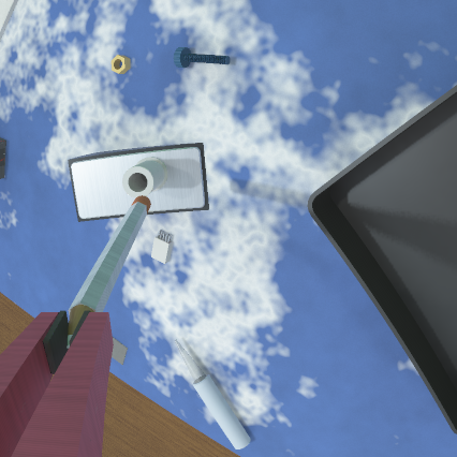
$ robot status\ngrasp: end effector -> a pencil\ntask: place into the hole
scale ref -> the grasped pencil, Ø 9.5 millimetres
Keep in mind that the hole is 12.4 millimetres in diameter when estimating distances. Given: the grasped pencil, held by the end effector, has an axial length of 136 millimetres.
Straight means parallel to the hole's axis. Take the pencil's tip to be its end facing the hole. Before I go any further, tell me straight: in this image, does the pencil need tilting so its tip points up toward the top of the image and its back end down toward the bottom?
No
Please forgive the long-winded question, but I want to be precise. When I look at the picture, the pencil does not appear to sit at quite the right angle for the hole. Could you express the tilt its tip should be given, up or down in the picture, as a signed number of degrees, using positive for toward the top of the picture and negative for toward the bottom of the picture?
-4°
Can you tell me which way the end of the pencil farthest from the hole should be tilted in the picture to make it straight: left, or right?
Left
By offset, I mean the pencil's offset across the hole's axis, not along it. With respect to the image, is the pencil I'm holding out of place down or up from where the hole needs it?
down
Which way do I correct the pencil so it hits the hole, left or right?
left
